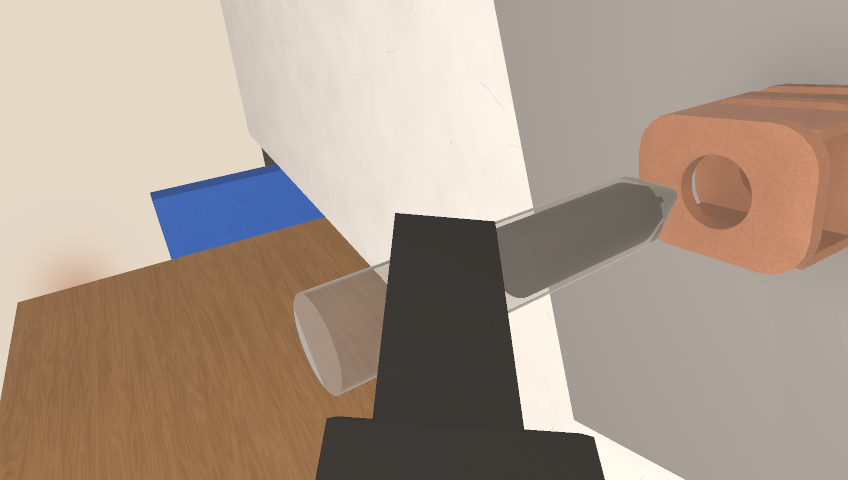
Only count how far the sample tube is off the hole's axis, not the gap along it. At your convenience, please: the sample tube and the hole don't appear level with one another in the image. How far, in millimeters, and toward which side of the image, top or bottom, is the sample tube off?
Toward the top, 3.5 mm
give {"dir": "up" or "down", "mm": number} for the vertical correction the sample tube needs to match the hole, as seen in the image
{"dir": "down", "mm": 3.5}
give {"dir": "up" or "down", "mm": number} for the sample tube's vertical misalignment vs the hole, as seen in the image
{"dir": "up", "mm": 3.5}
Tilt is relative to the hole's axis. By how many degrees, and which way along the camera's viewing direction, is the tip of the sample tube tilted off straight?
6° away from the camera
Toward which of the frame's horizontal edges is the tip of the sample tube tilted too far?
Toward the top edge
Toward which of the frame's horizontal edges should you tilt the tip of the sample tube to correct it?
Toward the bottom edge
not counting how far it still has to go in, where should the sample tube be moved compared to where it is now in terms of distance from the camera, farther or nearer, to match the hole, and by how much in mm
nearer, 7.3 mm
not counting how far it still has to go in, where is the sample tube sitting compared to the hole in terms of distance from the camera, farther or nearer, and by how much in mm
farther, 7.3 mm
